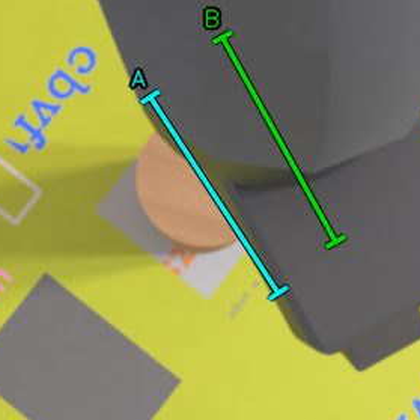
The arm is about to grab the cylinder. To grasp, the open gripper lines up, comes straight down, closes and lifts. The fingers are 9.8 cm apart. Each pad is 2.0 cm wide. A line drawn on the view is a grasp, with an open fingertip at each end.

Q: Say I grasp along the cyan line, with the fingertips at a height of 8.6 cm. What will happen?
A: It's held firmly, and lifts cleanly.
